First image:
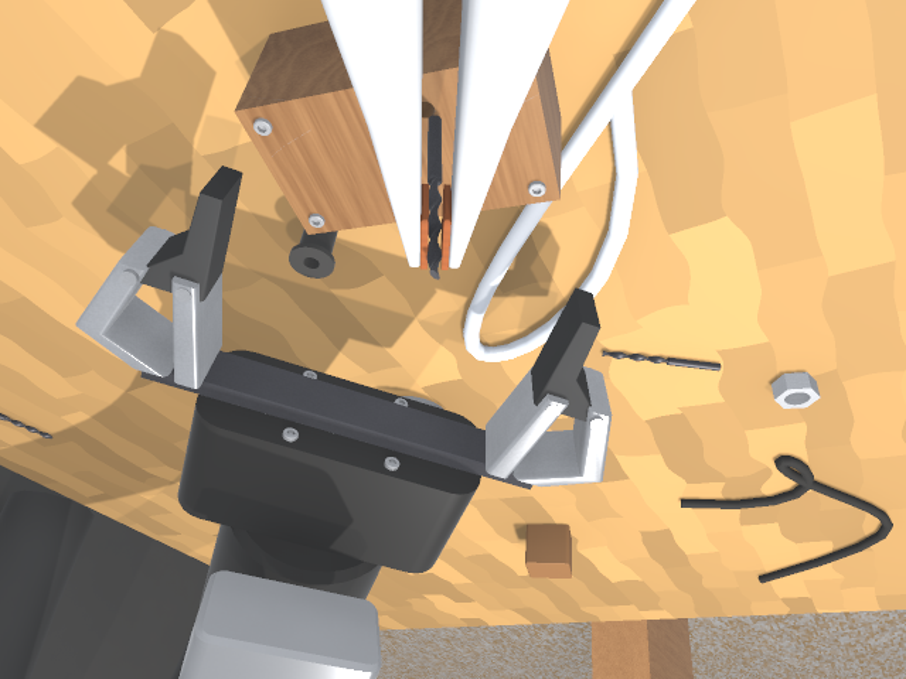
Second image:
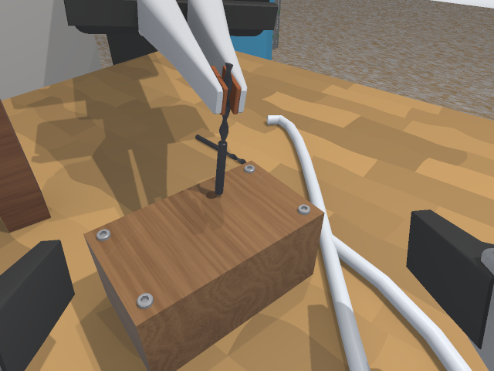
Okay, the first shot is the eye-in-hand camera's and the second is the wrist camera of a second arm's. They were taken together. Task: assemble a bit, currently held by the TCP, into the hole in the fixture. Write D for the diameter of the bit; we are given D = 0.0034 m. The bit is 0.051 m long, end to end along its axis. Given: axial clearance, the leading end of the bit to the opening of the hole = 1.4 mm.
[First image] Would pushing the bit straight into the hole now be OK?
No. Swing the bit's rear end 6 degrees left, pivoting on its leading end. Shift the bit 2.8 mm left and 1.2 mm closer to the camera. Then push it straight in.
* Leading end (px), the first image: (434, 119)
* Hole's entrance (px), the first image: (425, 110)
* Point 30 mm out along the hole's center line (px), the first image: (408, 192)
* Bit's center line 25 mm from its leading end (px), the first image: (434, 187)
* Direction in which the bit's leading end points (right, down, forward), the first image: [-0.01, -0.80, 0.60]
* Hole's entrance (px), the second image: (211, 194)
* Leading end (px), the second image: (218, 192)
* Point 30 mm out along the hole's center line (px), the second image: (207, 129)
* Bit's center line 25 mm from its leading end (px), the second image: (223, 137)
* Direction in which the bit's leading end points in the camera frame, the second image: [-0.10, 0.81, 0.57]
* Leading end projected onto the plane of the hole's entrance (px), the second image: (219, 195)
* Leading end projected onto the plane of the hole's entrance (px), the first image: (435, 116)
